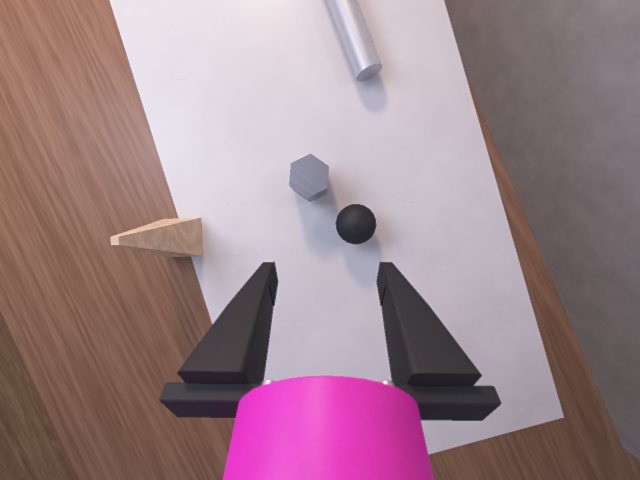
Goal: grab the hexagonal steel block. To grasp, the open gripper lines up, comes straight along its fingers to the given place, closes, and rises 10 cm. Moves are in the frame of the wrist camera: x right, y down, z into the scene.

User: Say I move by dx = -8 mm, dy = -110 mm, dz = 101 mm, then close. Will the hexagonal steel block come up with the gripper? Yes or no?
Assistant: No

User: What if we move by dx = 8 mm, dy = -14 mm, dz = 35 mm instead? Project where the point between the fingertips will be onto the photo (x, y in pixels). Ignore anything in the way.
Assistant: [339, 243]

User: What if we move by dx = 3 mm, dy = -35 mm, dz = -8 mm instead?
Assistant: [334, 199]
